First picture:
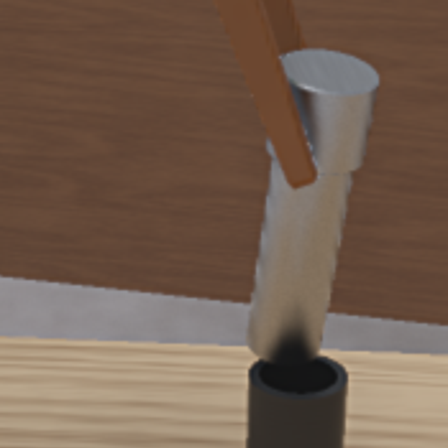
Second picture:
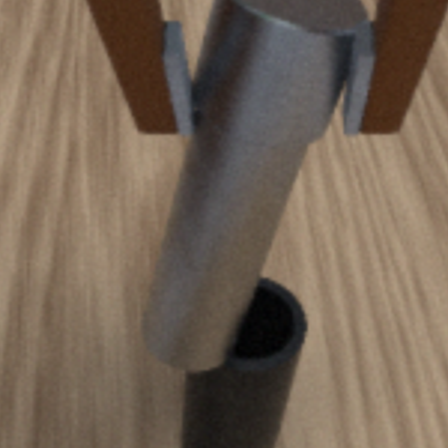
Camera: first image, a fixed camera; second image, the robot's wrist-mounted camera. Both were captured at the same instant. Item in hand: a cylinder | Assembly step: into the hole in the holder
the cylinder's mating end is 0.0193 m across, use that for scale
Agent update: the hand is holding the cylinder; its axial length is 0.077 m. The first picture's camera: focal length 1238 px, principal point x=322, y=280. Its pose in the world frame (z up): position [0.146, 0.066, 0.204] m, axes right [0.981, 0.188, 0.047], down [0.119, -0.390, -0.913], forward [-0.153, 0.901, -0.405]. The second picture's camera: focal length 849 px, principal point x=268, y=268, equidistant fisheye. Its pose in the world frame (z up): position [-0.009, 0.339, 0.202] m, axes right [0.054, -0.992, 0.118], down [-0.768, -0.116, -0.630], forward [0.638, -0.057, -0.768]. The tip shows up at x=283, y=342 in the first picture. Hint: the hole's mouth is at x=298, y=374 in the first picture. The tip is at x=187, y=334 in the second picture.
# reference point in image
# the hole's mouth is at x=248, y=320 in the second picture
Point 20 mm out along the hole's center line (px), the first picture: x=301, y=301
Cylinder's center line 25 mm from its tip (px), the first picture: x=296, y=262
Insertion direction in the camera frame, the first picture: [-0.05, 0.91, 0.40]
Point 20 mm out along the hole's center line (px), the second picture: x=258, y=259
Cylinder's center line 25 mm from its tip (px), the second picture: x=215, y=245
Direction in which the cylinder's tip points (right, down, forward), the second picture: [-0.27, 0.70, 0.66]
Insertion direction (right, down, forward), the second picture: [-0.12, 0.63, 0.77]
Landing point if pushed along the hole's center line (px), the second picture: x=187, y=339
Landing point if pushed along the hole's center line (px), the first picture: x=283, y=349
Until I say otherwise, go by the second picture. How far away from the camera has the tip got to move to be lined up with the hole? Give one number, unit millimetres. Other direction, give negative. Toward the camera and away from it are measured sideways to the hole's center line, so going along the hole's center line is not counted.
7
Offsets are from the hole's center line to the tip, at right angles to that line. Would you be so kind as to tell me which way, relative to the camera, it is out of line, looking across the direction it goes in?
Toward the camera
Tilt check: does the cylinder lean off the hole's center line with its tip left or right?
Left
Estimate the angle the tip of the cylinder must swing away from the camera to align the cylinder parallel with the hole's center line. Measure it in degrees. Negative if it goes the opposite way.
8
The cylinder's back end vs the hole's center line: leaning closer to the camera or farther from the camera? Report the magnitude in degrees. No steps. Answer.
8° farther
